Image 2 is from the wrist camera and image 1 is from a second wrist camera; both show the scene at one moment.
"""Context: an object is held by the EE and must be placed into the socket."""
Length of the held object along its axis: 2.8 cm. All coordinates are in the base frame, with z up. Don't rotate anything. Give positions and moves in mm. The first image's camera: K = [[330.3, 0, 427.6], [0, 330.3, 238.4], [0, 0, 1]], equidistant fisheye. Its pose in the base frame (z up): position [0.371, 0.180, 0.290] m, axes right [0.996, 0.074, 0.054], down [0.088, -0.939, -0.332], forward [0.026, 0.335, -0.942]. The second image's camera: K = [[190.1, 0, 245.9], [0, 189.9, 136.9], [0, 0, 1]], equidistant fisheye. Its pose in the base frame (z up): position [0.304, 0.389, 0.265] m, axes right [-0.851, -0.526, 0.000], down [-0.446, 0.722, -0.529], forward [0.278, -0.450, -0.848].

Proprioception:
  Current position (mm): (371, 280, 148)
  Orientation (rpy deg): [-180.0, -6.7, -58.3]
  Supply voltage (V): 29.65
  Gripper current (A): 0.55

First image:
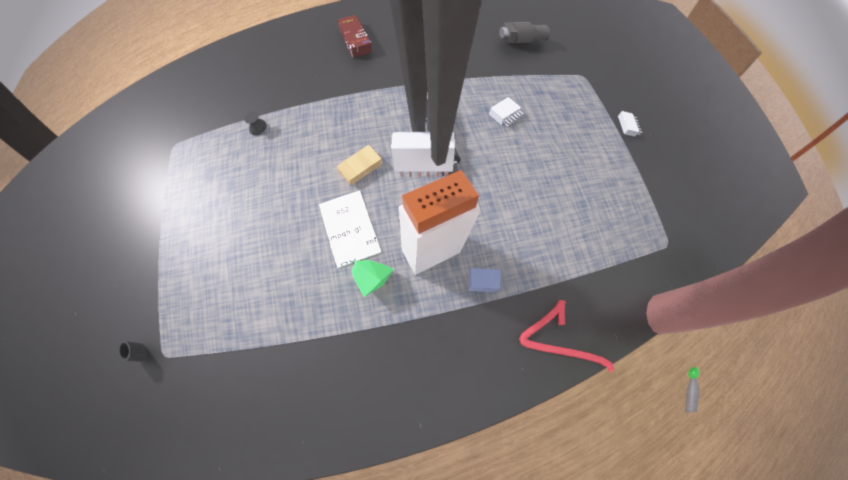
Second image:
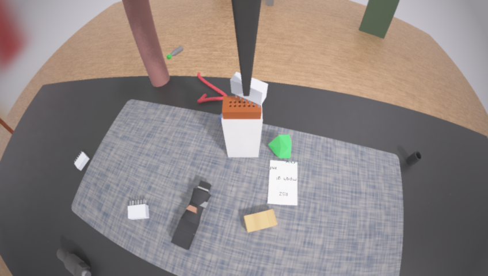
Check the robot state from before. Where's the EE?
(371, 280, 148)
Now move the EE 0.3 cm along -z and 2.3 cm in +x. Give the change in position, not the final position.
(23, 0, -3)
